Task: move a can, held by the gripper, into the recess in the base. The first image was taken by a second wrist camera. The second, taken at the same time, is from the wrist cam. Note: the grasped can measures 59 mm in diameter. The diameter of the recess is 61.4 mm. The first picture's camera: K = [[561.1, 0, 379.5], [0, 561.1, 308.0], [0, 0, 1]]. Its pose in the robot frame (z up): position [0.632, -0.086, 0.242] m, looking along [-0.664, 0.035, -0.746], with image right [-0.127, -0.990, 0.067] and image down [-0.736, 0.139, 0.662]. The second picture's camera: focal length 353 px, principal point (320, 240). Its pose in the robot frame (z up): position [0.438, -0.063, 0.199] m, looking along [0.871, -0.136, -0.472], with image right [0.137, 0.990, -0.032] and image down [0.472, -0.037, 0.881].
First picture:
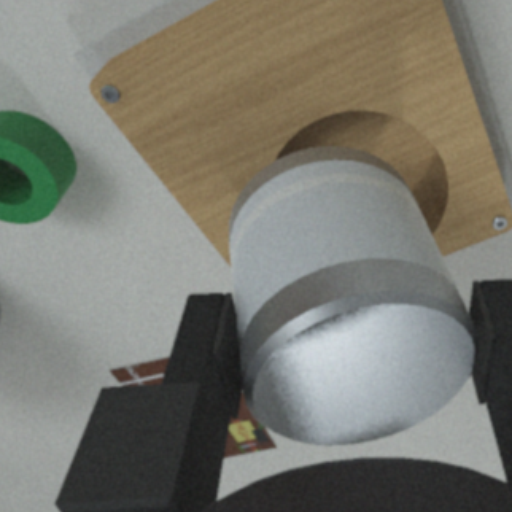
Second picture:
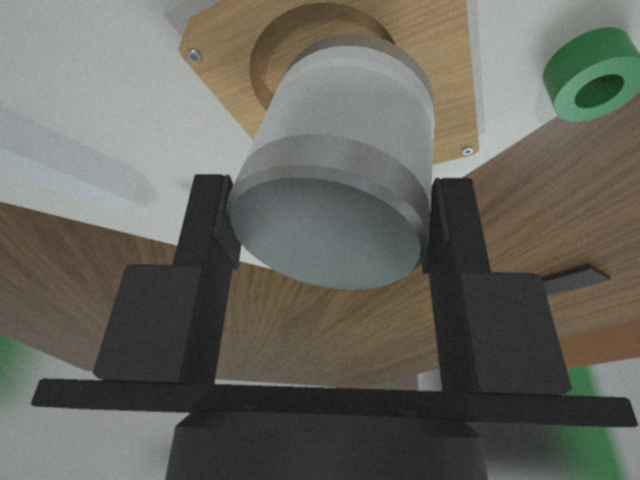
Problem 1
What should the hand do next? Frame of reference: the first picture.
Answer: Swing the can's tail end 10.0 degrees left and 5.0 degrees towards the camera, pivoting on its leading end. Move the can 11.9 mm right. Then slide it straight in.
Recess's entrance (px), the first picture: (359, 198)
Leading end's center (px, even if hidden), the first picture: (323, 226)
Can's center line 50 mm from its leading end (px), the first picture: (356, 344)
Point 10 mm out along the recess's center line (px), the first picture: (360, 214)
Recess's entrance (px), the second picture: (325, 82)
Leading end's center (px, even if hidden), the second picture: (354, 110)
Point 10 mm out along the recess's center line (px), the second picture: (324, 99)
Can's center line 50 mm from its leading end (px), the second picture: (330, 210)
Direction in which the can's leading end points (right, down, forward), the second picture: [0.20, -0.82, 0.54]
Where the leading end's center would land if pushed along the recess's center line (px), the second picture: (354, 82)
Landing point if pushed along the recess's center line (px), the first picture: (324, 199)
